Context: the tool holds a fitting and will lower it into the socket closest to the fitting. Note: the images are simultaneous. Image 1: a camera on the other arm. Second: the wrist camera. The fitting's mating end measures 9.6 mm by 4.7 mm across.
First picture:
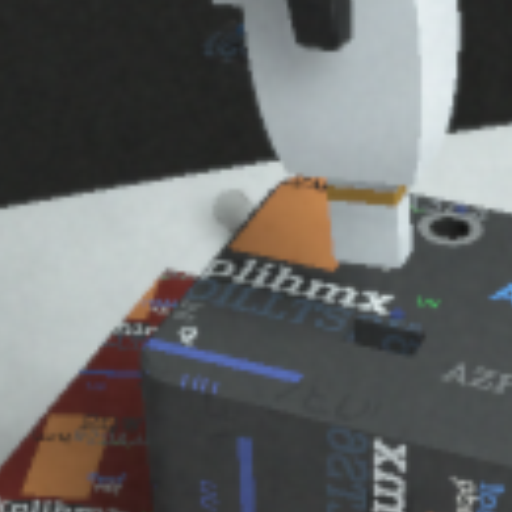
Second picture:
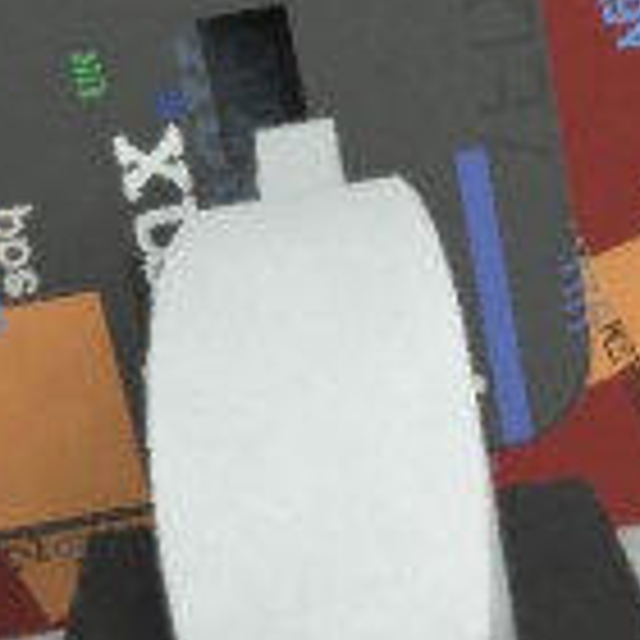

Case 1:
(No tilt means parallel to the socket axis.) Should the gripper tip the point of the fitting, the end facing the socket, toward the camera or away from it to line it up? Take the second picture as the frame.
Away from it
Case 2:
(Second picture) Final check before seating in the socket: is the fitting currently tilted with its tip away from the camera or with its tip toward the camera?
It is tilted with its tip 6° toward the camera.
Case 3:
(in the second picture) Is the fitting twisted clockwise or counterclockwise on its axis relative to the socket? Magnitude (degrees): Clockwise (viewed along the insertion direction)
0 deg
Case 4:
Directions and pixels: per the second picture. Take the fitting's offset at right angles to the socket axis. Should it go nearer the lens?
Yes
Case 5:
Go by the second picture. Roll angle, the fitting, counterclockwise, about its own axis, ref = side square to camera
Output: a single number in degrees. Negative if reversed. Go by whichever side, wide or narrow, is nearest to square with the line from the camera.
5
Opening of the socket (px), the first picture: (383, 337)
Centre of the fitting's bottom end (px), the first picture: (373, 256)
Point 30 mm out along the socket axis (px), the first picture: (389, 150)
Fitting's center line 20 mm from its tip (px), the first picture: (361, 122)
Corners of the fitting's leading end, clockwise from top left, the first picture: (347, 245), (410, 252), (399, 268), (336, 261)
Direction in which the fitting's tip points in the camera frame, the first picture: [0.07, 0.82, 0.57]
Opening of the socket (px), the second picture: (256, 87)
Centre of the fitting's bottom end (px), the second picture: (306, 188)
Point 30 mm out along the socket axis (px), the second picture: (272, 297)
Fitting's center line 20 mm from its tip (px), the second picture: (327, 380)
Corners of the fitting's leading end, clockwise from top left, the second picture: (257, 131), (330, 118), (354, 243), (284, 256)
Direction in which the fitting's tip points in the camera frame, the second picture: [-0.07, -0.55, 0.83]
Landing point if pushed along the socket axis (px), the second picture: (296, 94)
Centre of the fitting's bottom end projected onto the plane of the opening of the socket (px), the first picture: (371, 345)
